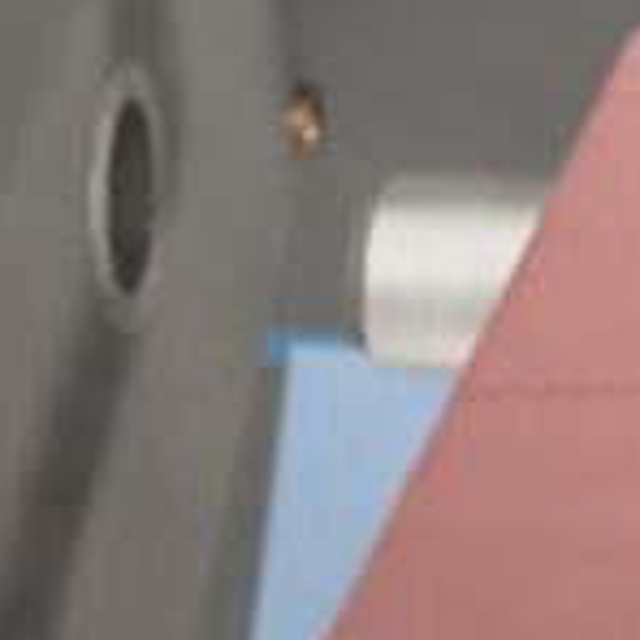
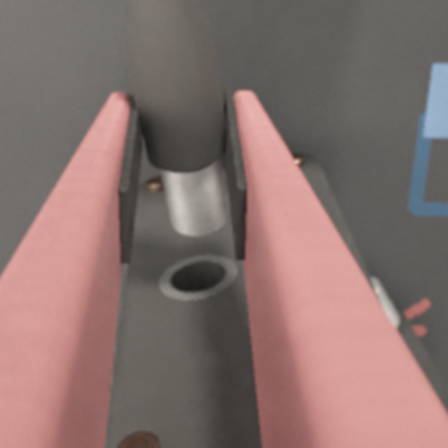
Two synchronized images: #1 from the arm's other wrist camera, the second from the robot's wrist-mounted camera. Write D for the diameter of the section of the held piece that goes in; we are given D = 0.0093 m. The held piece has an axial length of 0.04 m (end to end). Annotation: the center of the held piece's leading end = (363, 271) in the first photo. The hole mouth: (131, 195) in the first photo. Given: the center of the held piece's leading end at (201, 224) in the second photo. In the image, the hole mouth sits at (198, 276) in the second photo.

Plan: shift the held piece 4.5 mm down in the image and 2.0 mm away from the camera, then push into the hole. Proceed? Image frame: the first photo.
Not yet. That move goes the wrong way. Swing the held piece's tail end 5 degrees up in the image and 7 degrees away from the camera, pivoting on its leading end. Shift the held piece 4.5 mm up in the image and 2.0 mm away from the camera. Then guide it straight in.
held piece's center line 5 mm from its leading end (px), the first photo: (464, 273)
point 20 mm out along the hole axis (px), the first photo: (534, 164)
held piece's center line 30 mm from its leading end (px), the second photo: (170, 53)
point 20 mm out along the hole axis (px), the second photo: (178, 168)
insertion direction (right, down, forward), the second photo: [0.15, 0.95, 0.26]
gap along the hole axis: 11.7 mm
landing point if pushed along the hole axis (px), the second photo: (213, 287)
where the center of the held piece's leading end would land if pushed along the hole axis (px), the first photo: (118, 290)
